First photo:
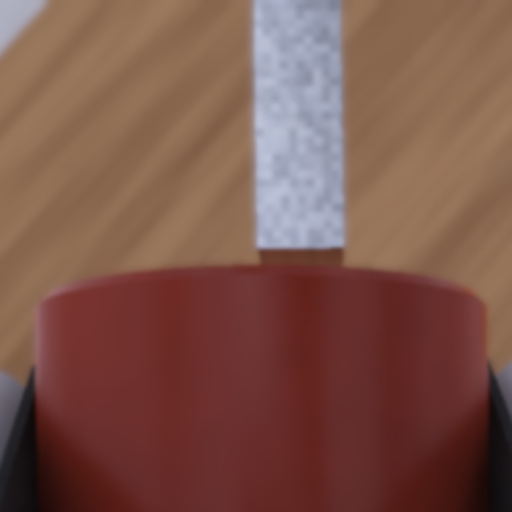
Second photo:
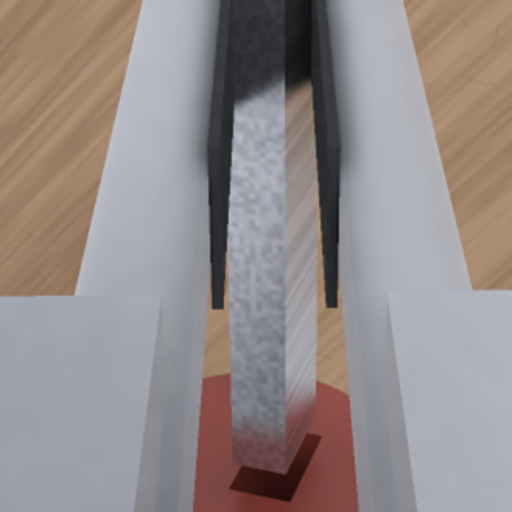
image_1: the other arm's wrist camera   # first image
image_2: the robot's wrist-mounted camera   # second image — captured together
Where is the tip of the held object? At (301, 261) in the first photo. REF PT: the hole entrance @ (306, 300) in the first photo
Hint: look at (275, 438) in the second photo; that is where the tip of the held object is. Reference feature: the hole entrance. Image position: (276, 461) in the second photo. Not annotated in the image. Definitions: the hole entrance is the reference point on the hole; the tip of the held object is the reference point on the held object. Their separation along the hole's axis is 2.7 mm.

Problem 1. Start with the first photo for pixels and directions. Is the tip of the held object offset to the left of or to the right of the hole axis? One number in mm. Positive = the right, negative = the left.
0
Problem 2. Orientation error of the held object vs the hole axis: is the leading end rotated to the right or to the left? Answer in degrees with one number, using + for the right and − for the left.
0
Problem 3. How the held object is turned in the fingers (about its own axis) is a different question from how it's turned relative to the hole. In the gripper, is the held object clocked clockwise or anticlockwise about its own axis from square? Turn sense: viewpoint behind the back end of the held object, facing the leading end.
clockwise
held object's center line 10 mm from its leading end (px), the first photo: (299, 116)
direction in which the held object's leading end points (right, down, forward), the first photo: [0.02, 1.00, -0.02]
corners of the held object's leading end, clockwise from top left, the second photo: (265, 404), (315, 414), (285, 474), (232, 463)
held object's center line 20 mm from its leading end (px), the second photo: (274, 275)
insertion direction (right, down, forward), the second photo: [-0.02, 0.91, 0.42]
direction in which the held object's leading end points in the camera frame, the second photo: [-0.02, 0.91, 0.42]
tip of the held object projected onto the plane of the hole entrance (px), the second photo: (275, 459)
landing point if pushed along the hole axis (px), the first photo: (302, 301)
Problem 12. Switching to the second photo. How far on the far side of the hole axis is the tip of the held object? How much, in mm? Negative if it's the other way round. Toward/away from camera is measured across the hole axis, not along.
0
